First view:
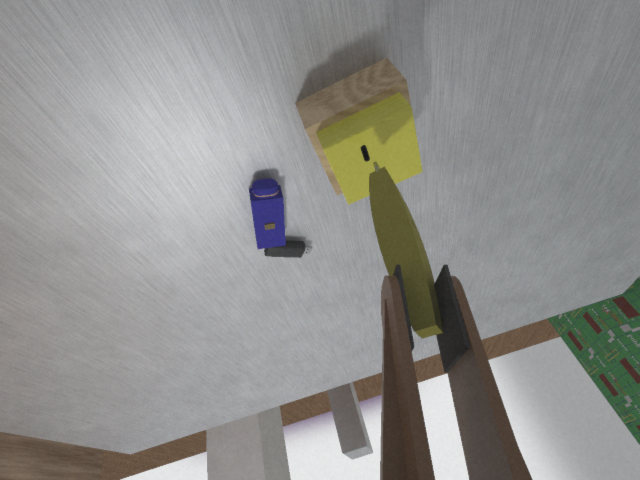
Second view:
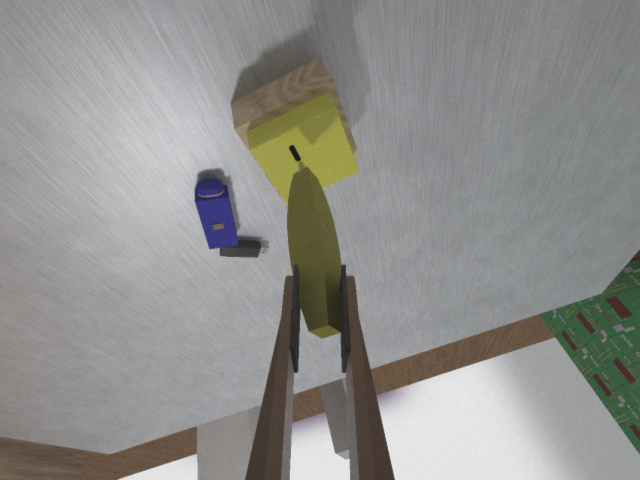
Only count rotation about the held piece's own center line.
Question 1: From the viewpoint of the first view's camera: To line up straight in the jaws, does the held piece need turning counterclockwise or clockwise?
clockwise

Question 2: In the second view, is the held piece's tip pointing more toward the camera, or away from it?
away
